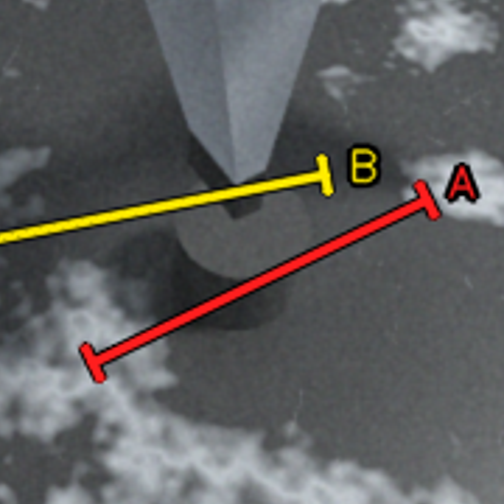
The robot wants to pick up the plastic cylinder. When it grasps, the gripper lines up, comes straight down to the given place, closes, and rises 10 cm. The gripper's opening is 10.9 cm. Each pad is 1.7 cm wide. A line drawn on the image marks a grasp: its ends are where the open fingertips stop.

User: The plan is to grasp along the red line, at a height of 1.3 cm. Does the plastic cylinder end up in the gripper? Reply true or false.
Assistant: true
